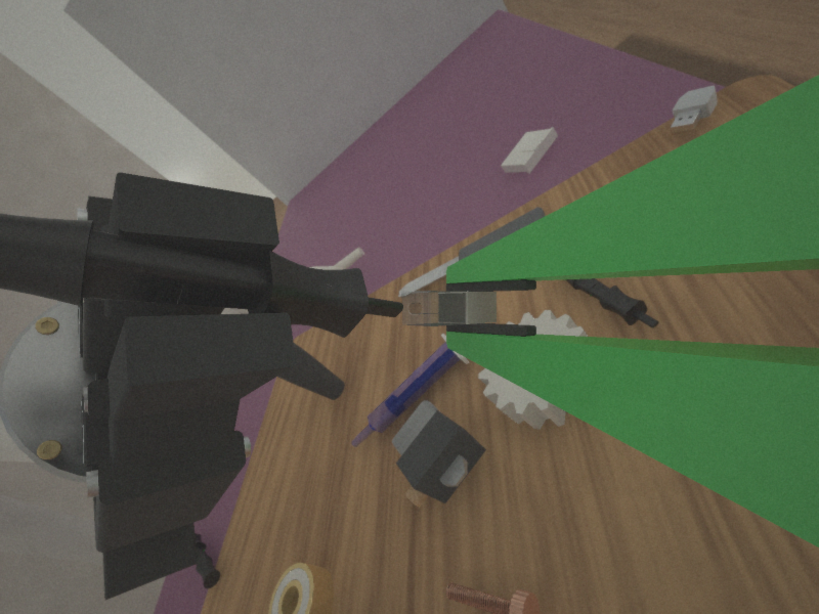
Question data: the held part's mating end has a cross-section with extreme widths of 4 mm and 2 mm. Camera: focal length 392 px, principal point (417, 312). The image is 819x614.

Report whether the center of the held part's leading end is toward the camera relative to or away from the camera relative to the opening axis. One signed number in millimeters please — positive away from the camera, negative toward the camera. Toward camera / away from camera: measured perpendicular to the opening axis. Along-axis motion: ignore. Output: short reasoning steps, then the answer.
Leading end at (397, 310), opening at (414, 308)
Gap along the axis ≈ 8.8 mm
Pushed straight in, it lands at (429, 309)
Its miss has a component of 14.8 px toward the camera
Scale that way ≈ 3.0 px/mm
Offset = 14.8 / 3.0 = 4.9 mm
Answer: -4.9

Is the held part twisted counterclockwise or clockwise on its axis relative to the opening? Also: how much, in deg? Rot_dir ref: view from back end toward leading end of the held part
counterclockwise, 35°

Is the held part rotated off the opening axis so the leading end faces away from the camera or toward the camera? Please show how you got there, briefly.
If it were straight, the held part would be seen about 52° from end-on
It's seen about 55° from end-on
Its back end leans 55 - 52 = 3° away from the camera, so its leading end points toward the camera
Answer: toward

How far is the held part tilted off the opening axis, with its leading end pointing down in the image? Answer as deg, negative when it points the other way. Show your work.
Leading end at (397, 310)
50 mm back along its center line: (72, 261)
If it were straight, that would be at (68, 318)
The difference has a component of 57.9 px up in the image
At about 8.22 px/mm, that's 57.9 / 8.22 = 7.0 mm
Its back end leans asin(7.0 / 50) = 8° that way, so its leading end points down in the image
Answer: +8

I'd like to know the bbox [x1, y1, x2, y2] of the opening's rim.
[408, 302, 421, 314]

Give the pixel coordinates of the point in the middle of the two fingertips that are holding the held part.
(213, 276)
